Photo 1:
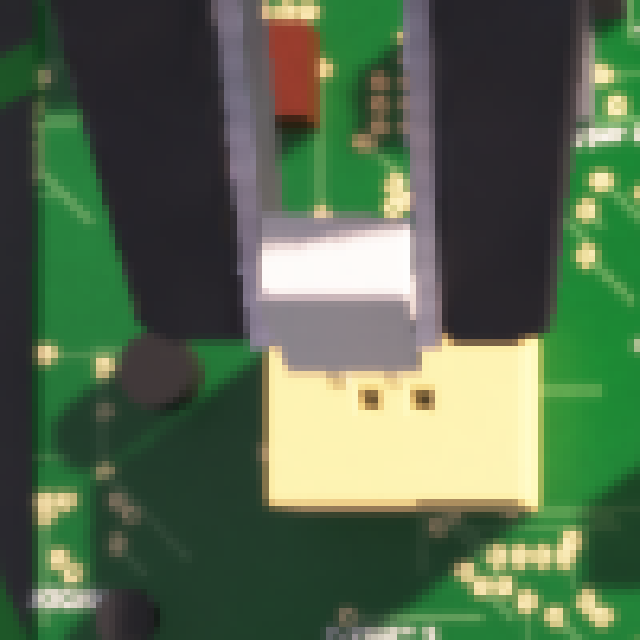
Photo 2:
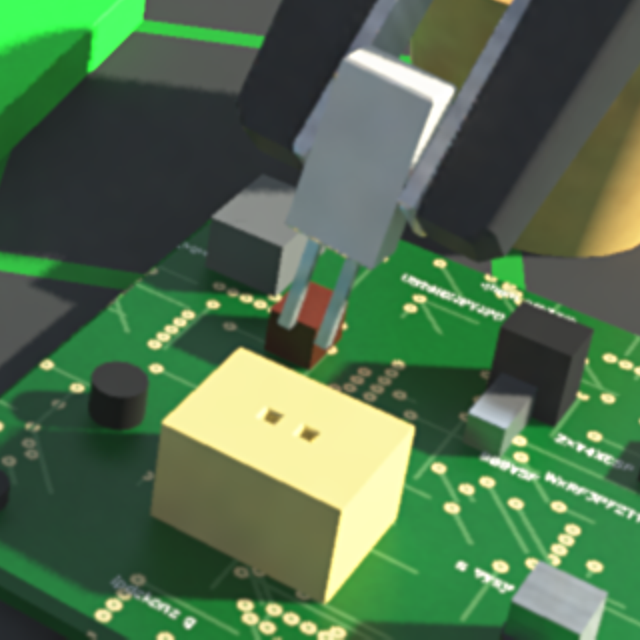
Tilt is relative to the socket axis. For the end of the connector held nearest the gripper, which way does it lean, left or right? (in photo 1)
right

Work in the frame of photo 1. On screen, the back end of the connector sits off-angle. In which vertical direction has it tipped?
Up

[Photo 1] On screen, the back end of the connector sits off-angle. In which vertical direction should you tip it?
Down
